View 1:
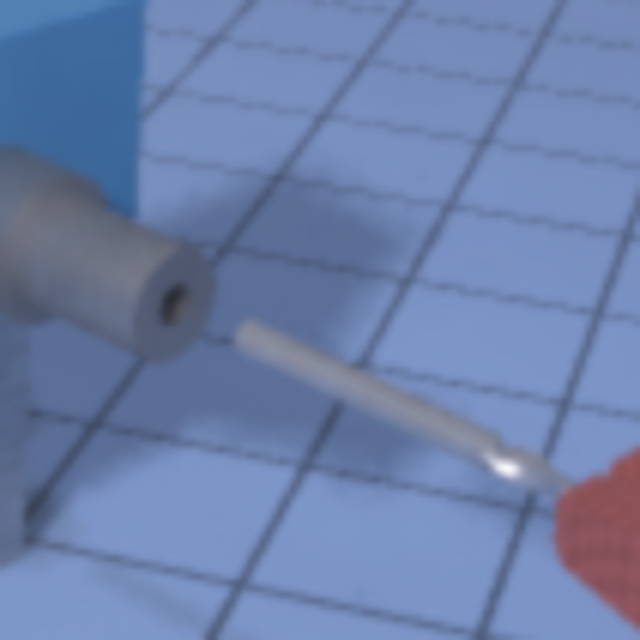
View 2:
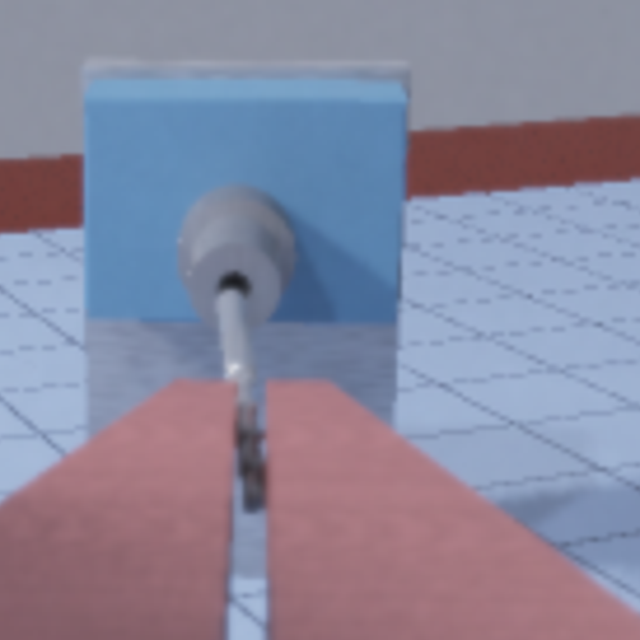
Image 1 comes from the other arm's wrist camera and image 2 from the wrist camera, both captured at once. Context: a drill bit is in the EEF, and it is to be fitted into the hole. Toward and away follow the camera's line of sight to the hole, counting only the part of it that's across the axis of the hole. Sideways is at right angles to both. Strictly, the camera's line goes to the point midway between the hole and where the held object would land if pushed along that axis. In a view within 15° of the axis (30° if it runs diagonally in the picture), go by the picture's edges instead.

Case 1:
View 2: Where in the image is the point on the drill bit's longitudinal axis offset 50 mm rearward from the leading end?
(255, 465)
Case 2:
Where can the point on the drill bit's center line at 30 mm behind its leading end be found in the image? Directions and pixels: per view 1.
(533, 471)
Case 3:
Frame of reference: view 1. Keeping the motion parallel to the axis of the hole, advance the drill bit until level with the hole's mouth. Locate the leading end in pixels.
(173, 302)
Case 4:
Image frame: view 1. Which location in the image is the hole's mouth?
(175, 305)
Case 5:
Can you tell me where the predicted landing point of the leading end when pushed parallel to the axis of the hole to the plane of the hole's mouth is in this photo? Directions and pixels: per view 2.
(232, 284)
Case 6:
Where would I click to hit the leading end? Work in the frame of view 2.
(230, 302)
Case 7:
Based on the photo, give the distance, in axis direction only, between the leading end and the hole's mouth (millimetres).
8.5 mm
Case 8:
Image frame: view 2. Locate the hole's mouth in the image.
(234, 288)
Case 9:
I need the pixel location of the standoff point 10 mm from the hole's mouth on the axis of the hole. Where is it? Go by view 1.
(258, 344)
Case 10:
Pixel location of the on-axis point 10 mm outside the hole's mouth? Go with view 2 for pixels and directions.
(232, 309)
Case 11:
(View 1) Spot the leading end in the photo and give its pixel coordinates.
(243, 335)
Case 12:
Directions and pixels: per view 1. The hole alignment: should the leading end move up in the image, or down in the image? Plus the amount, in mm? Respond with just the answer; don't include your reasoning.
down, 0.2 mm
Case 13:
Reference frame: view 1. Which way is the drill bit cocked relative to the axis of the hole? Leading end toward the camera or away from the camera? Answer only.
toward
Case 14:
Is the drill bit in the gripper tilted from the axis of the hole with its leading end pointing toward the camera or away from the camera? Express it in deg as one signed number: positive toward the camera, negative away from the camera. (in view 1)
4.2
